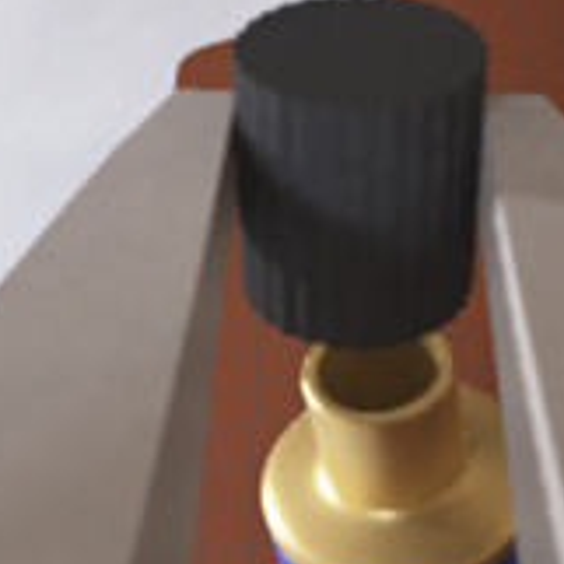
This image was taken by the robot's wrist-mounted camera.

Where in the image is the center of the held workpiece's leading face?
(357, 277)
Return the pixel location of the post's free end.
(378, 366)
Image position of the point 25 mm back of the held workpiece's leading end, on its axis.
(359, 81)
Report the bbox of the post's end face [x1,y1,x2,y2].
[302, 313, 455, 424]
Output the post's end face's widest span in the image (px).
154 px
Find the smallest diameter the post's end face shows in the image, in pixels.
109 px
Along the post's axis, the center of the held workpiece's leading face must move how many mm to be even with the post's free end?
22 mm
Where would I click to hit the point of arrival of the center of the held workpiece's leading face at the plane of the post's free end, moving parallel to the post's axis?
(382, 404)
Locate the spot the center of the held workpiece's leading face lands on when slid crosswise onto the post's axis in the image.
(354, 239)
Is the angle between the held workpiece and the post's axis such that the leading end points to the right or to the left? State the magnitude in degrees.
Left, 9°
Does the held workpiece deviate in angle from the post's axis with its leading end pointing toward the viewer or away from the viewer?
Toward
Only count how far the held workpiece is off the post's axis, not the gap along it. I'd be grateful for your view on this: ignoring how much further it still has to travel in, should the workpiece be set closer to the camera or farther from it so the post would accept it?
farther
